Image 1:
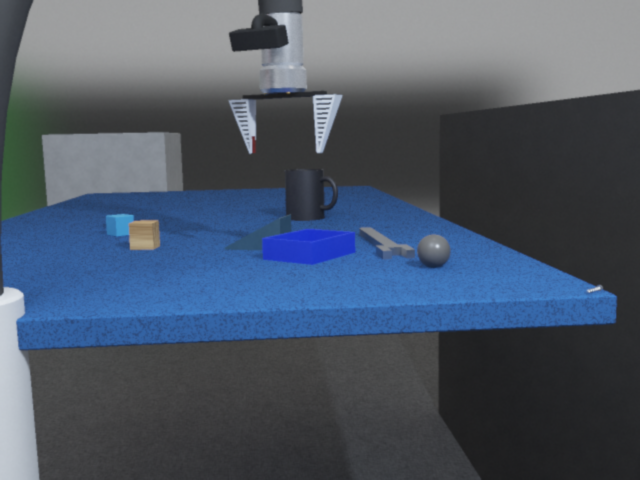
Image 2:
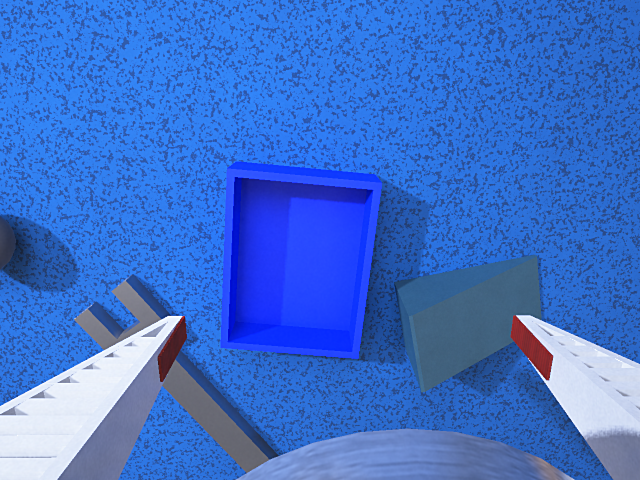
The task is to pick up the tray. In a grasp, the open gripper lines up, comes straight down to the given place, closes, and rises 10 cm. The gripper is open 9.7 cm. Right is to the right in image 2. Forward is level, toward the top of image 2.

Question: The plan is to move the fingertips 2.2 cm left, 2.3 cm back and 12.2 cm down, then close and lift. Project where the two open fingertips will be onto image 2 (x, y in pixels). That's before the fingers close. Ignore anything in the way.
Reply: (209, 261) and (380, 261)

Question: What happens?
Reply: It's held firmly, and lifts cleanly.
